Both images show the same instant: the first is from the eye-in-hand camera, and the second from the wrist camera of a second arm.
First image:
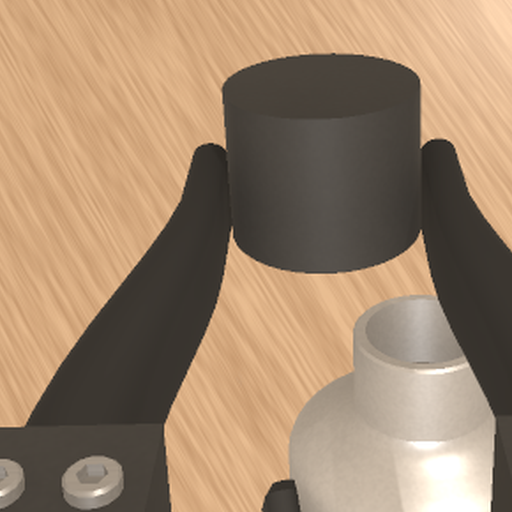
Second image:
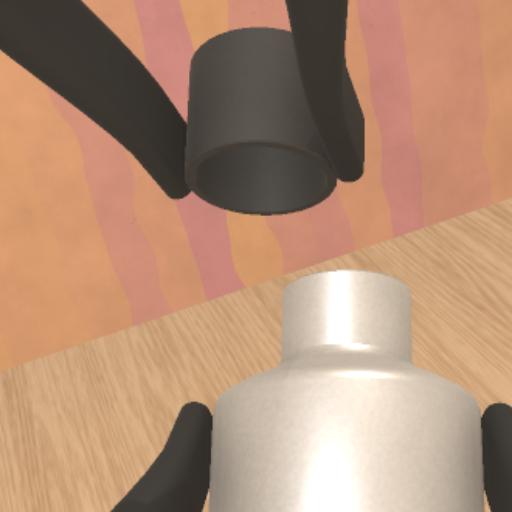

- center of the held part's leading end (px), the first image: (326, 228)
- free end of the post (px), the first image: (423, 330)
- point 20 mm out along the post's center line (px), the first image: (424, 220)
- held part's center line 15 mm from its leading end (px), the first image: (323, 135)
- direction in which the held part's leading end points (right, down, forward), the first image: [0.03, 0.93, 0.37]
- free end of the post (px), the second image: (346, 293)
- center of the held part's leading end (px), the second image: (261, 181)
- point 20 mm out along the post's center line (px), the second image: (346, 193)
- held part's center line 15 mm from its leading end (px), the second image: (262, 111)
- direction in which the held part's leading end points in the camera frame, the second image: [0.00, 0.96, -0.29]
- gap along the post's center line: 21.7 mm
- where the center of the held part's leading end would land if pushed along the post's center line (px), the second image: (257, 290)
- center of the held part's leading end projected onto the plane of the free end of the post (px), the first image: (330, 349)
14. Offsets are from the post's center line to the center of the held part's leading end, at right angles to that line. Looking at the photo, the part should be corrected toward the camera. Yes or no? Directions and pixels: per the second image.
No
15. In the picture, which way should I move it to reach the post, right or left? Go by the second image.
right
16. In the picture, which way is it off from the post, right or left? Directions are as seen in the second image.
left
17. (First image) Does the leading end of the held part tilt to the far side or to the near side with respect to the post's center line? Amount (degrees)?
0.1 deg to the near side
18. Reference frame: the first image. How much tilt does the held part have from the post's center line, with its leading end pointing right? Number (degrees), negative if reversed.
0.5
